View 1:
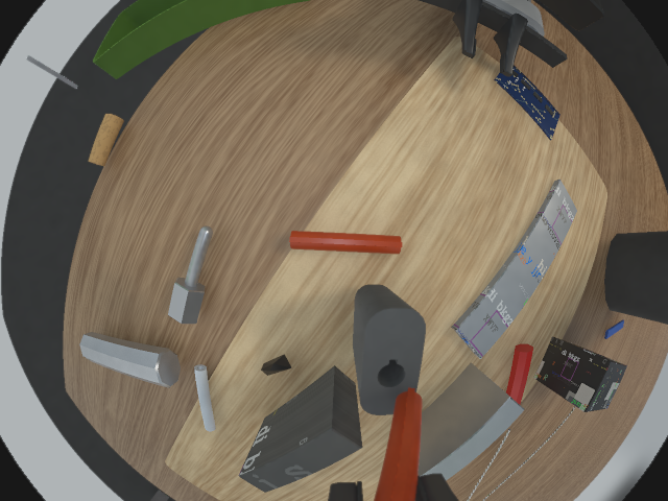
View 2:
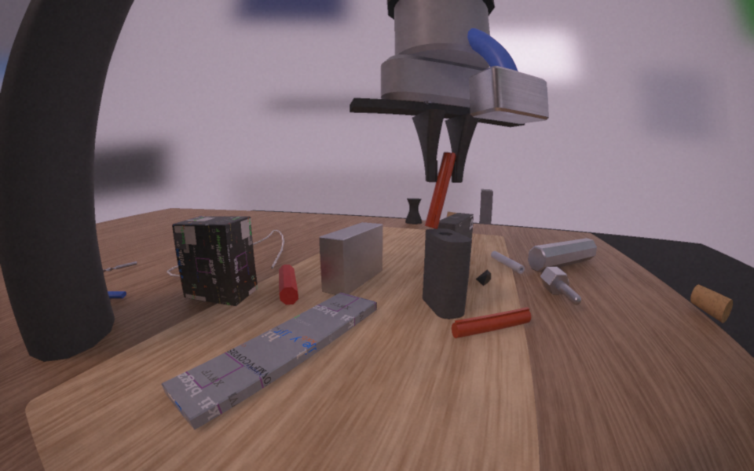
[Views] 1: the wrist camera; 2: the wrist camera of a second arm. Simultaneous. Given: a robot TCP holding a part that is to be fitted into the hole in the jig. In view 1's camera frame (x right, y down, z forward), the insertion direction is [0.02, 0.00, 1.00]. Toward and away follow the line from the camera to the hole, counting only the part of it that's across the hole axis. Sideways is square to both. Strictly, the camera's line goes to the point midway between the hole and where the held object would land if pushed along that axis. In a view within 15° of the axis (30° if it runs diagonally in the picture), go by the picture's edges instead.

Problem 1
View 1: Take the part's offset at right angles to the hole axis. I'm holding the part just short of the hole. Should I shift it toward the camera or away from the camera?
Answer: I should shift it toward the camera.
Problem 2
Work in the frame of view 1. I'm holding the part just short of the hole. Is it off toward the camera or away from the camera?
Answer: It's off away from the camera.
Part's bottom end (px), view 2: (430, 227)
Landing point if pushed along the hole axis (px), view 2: (430, 231)
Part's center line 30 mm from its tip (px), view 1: (399, 475)
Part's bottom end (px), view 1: (408, 401)
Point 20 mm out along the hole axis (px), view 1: (406, 413)
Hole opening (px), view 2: (445, 233)
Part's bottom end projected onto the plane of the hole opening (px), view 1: (407, 397)
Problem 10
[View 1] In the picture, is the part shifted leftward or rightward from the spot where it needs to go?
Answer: It's shifted rightward.
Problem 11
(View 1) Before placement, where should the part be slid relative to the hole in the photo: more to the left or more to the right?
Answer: It should be slid more to the left.
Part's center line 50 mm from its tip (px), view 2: (449, 156)
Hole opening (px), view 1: (391, 375)
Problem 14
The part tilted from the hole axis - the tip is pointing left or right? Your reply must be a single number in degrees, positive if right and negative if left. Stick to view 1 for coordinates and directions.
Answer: 17.8
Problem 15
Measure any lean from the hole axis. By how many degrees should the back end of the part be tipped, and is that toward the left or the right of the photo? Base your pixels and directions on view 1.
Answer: 17.8°, toward the right.
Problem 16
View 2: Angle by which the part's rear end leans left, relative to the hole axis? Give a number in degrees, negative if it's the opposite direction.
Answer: -12.6
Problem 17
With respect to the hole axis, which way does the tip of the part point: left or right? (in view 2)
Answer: Left
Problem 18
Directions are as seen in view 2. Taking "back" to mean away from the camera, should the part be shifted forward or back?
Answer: forward
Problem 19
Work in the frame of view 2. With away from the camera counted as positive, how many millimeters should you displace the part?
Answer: -5.7 mm
